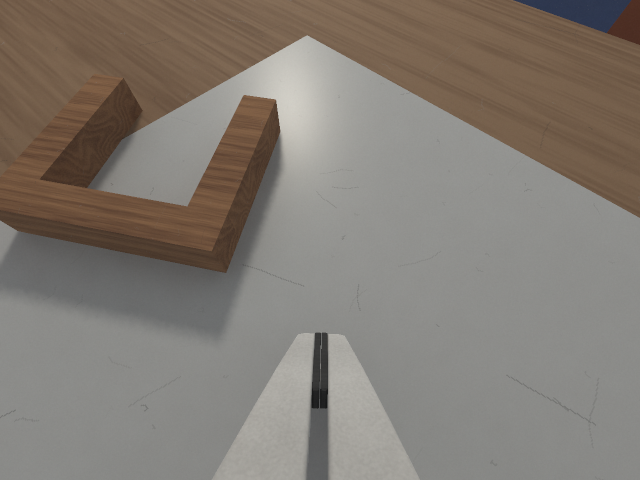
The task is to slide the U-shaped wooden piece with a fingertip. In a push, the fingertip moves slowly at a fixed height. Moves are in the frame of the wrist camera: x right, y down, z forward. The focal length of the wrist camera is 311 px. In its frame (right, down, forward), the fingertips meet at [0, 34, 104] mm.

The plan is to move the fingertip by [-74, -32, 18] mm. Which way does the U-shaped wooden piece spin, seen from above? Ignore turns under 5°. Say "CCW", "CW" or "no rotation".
no rotation

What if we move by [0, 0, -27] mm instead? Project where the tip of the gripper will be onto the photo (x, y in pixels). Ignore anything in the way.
[321, 377]

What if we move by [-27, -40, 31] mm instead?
[257, 224]

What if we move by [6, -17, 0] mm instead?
[339, 290]

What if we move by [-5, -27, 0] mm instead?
[307, 258]

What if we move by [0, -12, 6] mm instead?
[321, 301]
